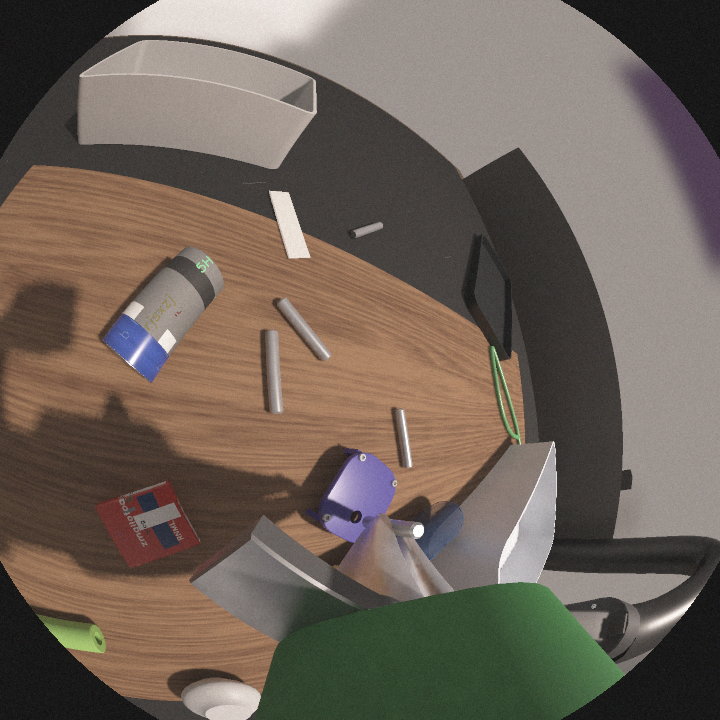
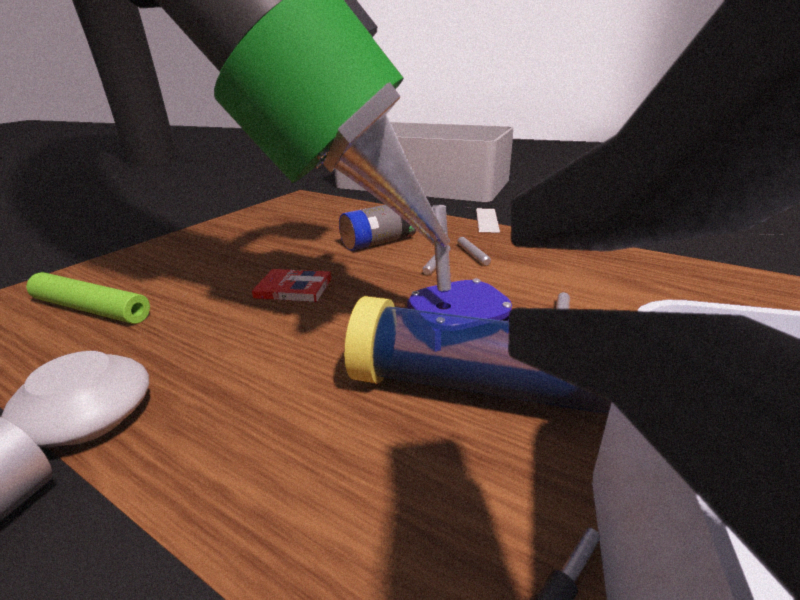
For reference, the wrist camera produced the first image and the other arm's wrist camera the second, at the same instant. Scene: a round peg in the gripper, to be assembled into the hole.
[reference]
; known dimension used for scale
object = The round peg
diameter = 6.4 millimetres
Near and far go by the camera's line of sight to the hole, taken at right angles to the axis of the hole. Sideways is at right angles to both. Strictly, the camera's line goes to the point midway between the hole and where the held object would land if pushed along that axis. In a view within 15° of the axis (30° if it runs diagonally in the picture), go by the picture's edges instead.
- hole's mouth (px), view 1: [356, 517]
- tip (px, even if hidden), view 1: [367, 522]
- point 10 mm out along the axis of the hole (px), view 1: [369, 522]
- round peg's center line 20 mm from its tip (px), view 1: [389, 526]
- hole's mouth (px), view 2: [443, 305]
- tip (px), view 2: [444, 291]
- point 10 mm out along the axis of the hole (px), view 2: [444, 286]
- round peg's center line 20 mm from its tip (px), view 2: [441, 248]
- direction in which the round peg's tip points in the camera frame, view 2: [0.09, 0.98, 0.20]
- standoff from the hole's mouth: 8.1 mm
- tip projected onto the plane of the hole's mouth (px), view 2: [443, 306]
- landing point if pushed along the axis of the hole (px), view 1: [356, 517]
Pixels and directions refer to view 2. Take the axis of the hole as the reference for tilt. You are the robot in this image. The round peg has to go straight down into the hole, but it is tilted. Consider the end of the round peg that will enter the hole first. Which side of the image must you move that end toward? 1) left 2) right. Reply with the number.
1
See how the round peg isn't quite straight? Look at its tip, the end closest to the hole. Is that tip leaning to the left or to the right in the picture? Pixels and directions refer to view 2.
Right
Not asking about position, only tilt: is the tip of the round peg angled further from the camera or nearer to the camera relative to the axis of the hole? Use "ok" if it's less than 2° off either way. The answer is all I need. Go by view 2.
nearer
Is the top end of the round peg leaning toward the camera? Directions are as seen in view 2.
No
